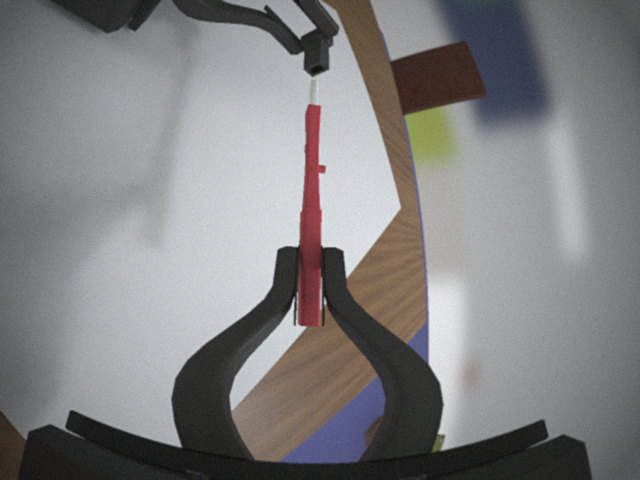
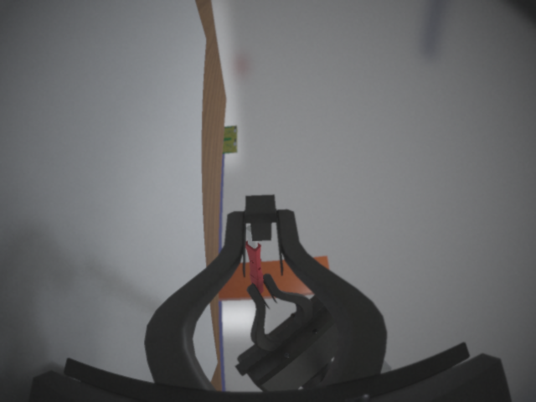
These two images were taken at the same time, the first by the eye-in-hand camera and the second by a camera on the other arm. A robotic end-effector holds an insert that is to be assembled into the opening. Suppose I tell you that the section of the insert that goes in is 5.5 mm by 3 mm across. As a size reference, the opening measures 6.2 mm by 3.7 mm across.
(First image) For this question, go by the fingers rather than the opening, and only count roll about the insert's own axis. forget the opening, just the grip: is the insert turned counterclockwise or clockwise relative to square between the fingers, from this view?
clockwise

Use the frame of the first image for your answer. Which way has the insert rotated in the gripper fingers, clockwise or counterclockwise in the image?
Clockwise

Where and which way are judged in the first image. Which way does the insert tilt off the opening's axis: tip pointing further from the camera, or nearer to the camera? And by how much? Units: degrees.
0 deg

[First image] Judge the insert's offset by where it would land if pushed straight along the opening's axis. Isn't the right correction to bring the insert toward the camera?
Yes

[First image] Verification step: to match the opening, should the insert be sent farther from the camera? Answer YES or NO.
NO

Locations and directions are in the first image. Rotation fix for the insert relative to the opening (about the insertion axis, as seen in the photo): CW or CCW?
CW

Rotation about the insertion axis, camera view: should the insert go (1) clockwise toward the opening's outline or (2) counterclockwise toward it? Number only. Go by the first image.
1

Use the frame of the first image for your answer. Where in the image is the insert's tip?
(313, 83)

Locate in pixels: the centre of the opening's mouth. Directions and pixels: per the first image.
(316, 69)

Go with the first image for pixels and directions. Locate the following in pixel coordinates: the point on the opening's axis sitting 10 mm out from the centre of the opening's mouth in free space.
(316, 85)

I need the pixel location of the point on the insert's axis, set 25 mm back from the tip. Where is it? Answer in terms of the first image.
(312, 127)

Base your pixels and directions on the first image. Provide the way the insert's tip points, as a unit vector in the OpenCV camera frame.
[0.02, -0.99, 0.16]

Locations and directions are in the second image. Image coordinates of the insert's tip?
(251, 229)

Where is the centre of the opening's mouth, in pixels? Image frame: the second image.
(261, 235)

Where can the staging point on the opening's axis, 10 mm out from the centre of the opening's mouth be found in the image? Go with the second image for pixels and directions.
(261, 244)

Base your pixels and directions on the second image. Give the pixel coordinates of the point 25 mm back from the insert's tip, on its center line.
(253, 251)

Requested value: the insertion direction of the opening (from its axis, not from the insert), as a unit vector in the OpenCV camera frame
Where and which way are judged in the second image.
[-0.02, -0.62, -0.78]

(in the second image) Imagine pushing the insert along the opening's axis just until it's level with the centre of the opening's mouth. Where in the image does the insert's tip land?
(251, 226)

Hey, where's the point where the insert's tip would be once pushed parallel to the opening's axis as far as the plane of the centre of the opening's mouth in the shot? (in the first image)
(313, 79)
